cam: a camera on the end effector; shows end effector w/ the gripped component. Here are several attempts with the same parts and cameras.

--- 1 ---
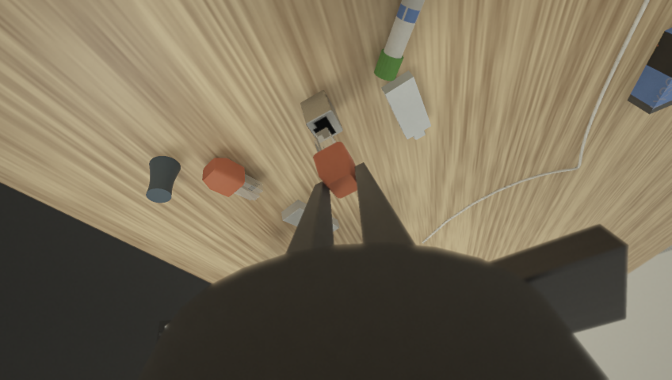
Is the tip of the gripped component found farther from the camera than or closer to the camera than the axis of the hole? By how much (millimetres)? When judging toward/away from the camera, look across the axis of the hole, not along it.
1.8 mm farther
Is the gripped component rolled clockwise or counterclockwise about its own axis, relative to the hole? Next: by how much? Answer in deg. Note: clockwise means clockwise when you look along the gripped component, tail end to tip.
0°

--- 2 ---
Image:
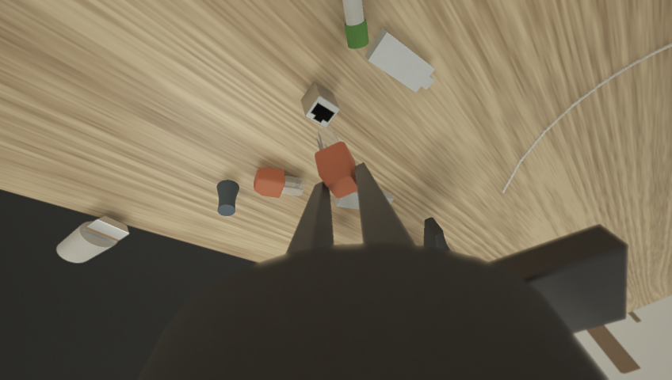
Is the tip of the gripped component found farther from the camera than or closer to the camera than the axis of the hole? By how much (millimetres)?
2.3 mm closer
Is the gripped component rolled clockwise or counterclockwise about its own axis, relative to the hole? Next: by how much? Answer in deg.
28° clockwise

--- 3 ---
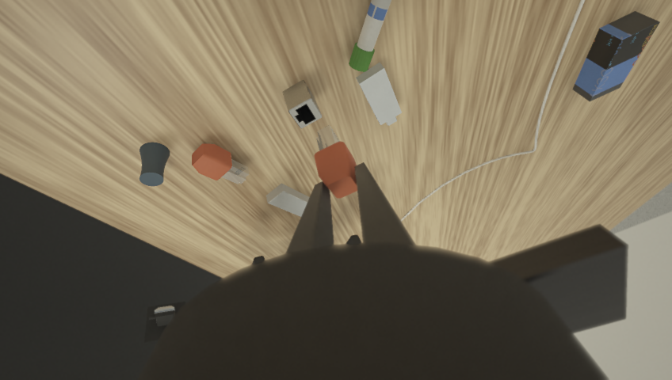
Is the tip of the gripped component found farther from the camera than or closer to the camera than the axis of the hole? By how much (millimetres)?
3.6 mm closer
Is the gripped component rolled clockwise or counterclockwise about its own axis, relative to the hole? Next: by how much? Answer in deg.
2° counterclockwise

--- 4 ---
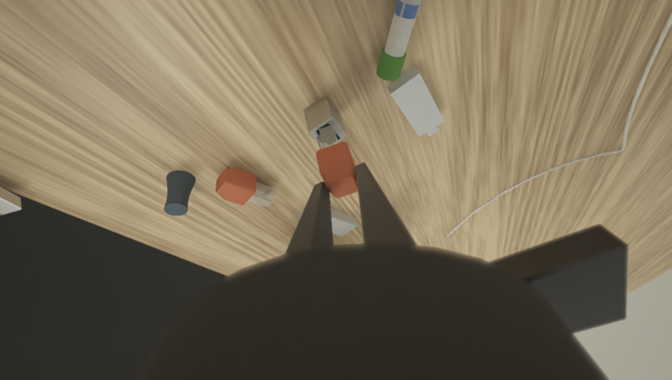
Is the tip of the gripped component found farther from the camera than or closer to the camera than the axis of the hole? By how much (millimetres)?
0.1 mm farther
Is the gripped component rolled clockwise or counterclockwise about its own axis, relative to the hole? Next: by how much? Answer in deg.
16° clockwise

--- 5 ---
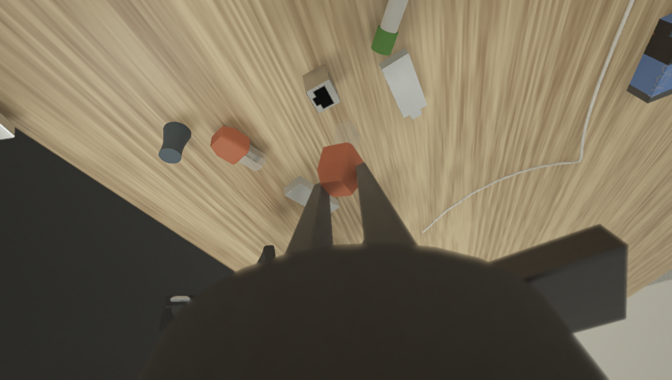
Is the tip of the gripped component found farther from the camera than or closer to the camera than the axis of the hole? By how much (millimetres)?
3.0 mm farther
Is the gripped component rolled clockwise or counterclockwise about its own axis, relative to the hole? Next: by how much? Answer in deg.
3° counterclockwise

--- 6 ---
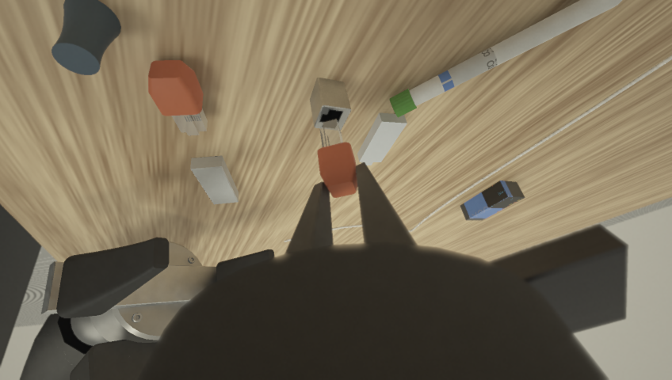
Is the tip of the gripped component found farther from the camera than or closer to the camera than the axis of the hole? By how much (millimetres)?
1.7 mm farther
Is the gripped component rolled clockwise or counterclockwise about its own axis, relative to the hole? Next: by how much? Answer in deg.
32° counterclockwise

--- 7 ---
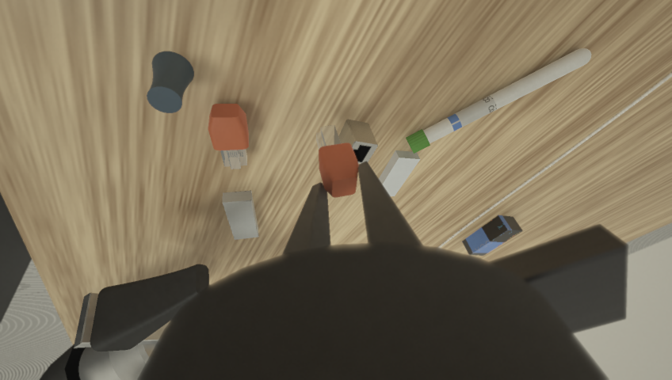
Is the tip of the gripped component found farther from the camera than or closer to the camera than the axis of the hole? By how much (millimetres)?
20.4 mm closer
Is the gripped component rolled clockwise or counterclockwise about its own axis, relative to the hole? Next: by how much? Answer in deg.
20° counterclockwise

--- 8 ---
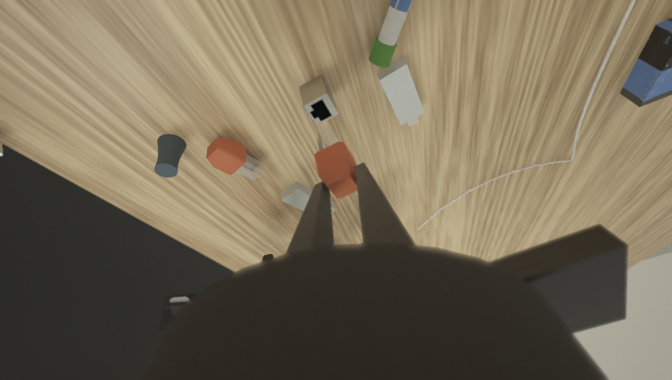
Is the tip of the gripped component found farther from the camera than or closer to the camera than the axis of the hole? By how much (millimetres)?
0.0 mm
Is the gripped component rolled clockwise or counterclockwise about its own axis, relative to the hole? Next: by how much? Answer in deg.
0°
